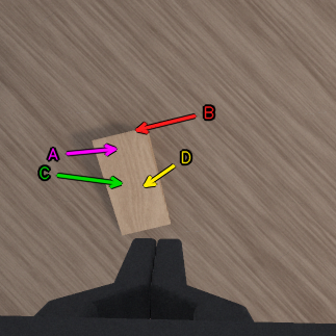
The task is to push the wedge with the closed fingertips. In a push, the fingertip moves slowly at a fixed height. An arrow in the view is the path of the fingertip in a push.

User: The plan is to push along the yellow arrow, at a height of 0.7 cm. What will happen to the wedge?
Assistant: It slides, and turns clockwise by about 30° (seen from above).

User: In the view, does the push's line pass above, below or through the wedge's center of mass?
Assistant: Below it

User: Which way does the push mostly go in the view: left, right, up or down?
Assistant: left

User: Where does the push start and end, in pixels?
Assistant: From [173, 166] to [145, 185]
